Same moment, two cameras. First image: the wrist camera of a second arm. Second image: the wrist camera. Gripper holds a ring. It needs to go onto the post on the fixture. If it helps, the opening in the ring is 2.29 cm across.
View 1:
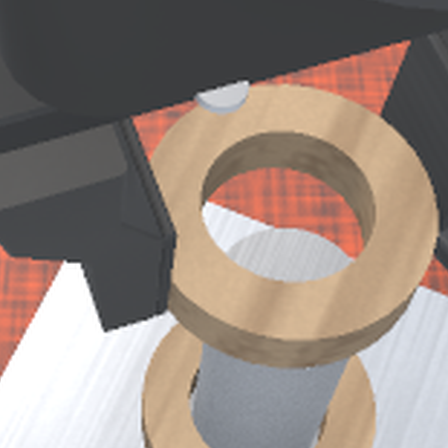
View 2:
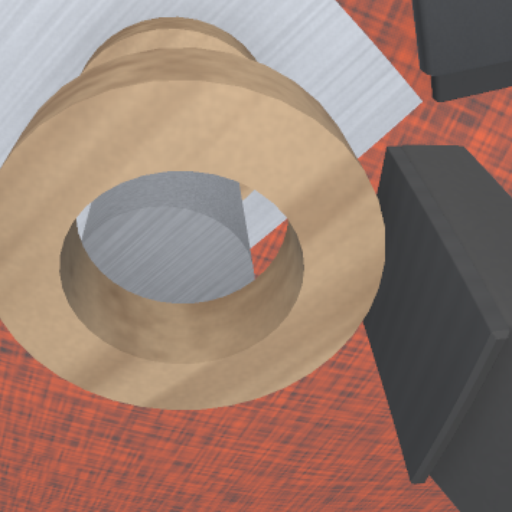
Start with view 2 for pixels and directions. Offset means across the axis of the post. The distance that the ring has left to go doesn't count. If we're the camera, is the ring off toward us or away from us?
toward us
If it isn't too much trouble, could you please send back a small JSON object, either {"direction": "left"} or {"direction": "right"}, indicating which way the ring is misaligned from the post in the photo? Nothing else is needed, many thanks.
{"direction": "right"}
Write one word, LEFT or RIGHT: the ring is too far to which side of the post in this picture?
RIGHT
